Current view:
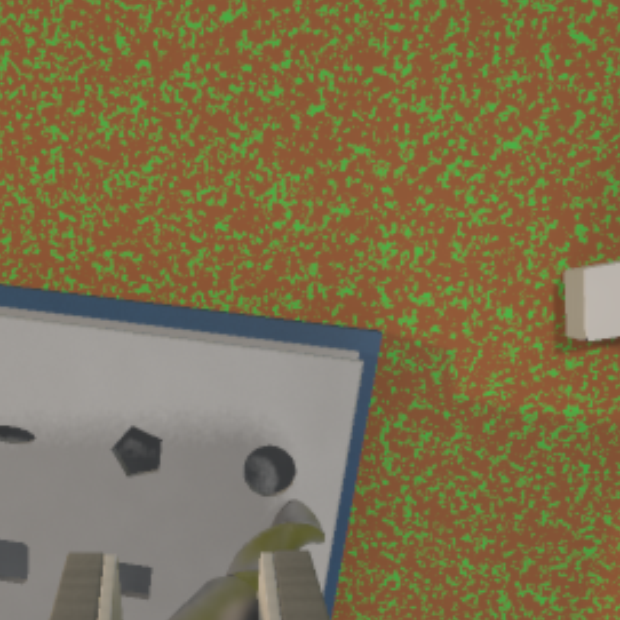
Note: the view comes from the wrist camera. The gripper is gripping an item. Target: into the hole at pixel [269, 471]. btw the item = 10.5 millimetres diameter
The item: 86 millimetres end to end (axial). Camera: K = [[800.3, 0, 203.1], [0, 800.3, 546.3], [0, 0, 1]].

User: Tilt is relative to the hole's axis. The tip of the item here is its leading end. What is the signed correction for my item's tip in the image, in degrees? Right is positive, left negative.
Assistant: -12°
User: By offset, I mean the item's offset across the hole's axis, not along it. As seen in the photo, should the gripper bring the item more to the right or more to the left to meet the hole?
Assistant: It should bring it more to the left.
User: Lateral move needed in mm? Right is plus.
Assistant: -8 mm
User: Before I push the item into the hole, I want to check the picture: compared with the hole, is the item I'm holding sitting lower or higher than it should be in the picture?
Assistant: lower
